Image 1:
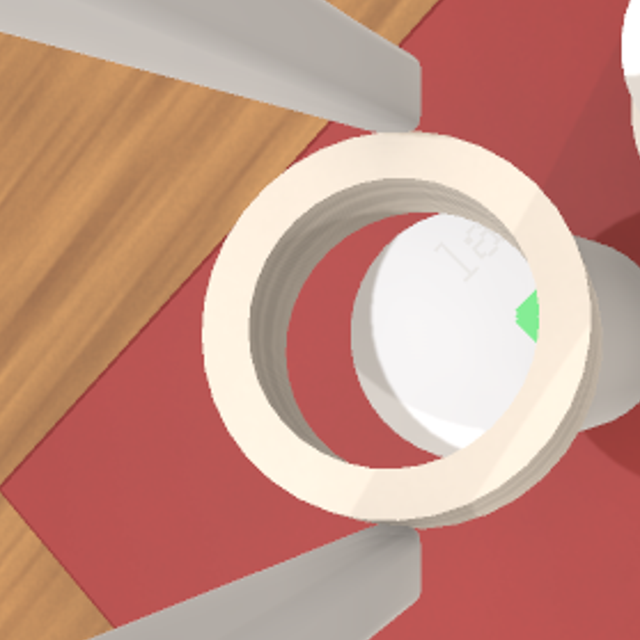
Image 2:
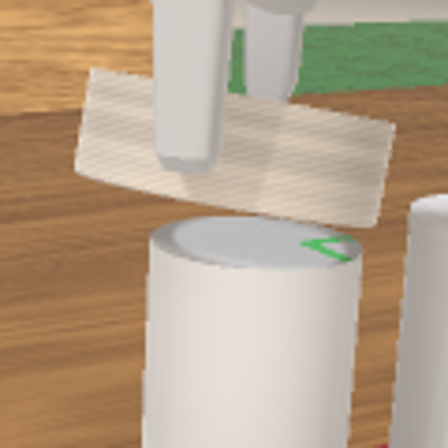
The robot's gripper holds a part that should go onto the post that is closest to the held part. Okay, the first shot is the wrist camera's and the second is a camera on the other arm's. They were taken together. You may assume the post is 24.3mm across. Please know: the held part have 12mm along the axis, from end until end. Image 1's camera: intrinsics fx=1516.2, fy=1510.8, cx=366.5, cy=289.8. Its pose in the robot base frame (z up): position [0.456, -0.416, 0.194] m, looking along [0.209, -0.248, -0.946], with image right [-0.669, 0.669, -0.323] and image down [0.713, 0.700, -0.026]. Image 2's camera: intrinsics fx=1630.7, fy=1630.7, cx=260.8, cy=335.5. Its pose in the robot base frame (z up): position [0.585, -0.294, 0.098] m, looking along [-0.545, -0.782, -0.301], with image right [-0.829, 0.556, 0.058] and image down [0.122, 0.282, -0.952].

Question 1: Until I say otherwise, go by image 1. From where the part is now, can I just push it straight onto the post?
No. Swing the part's back end 11 degrees toward the bottom of the picture and 5 degrees to the far side, pivoting on its leading end. Shift the part 0.8 mm toward the top of the picture and 3.7 mm to the near side. Then push it straight on.
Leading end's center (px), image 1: [417, 344]
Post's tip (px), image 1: [469, 334]
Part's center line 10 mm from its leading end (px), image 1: [394, 324]
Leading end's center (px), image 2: [225, 198]
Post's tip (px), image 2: [256, 241]
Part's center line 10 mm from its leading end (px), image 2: [241, 110]
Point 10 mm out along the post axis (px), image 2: [261, 155]
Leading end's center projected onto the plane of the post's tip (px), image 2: [223, 240]
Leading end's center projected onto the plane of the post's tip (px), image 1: [432, 343]
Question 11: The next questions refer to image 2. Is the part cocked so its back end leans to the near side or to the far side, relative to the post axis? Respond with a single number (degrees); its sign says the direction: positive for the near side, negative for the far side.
-10
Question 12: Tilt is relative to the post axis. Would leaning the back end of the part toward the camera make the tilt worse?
No
